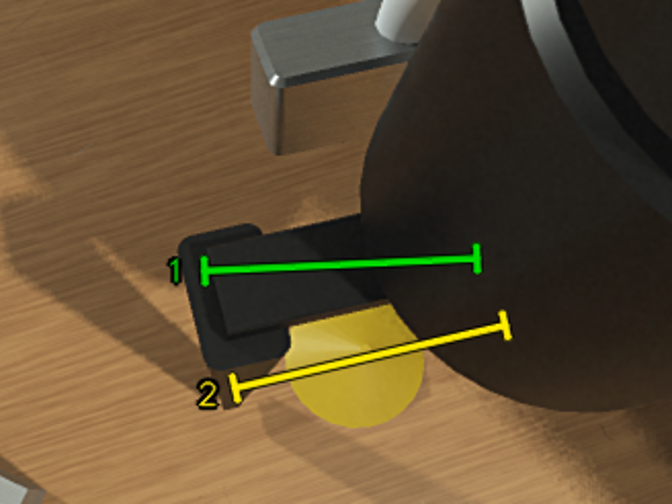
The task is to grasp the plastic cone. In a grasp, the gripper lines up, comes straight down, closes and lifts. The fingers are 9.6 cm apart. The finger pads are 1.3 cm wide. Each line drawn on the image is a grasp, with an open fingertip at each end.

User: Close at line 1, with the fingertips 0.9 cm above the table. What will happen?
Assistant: The fingers miss it, and close on air.
